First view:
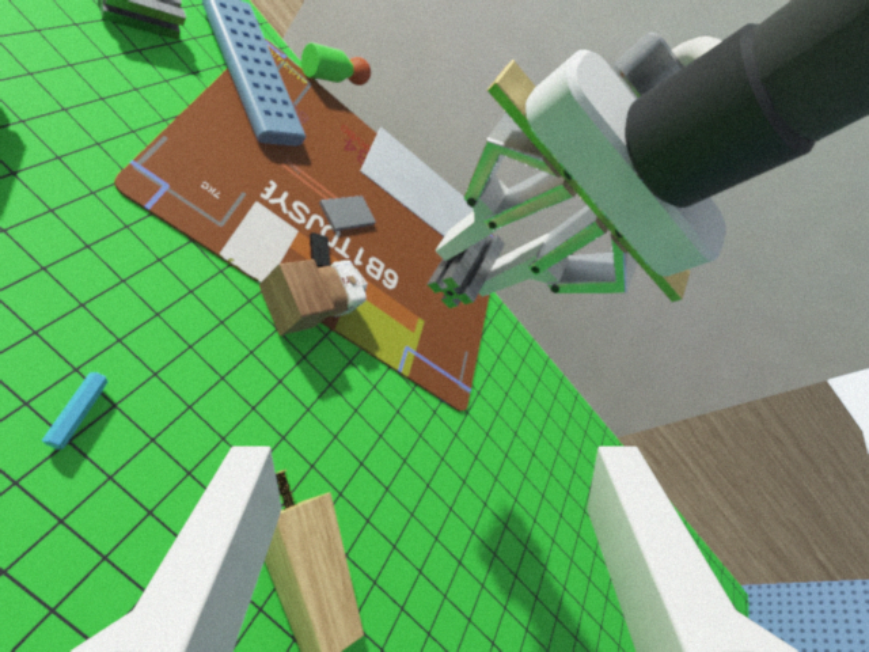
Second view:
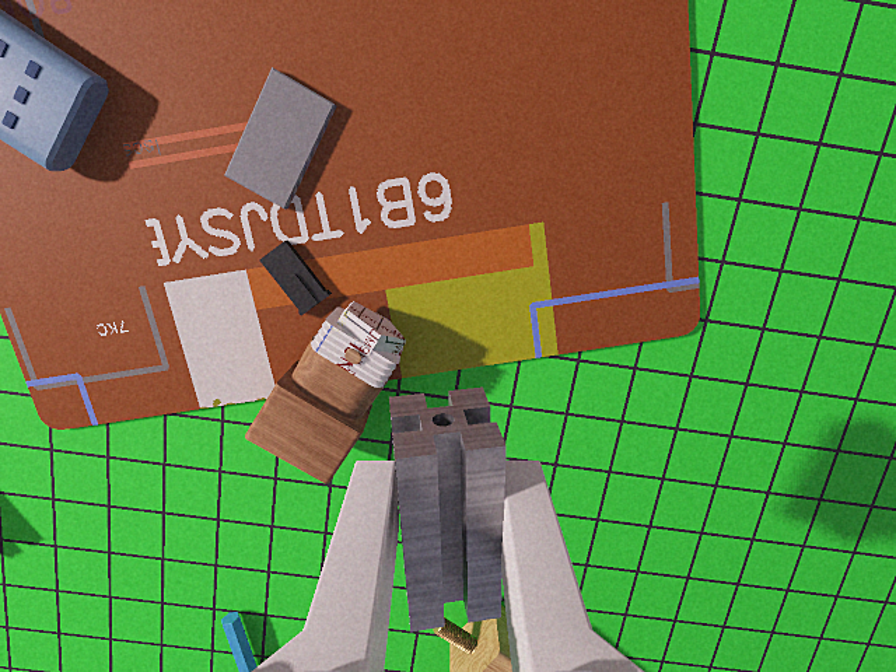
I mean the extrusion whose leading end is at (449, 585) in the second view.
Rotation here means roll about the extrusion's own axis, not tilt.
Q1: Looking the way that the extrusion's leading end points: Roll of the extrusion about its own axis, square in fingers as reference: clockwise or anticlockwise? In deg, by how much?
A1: 8.8° anticlockwise
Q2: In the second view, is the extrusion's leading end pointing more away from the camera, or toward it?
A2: away
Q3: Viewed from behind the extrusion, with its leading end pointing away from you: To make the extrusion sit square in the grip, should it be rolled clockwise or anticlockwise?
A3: clockwise
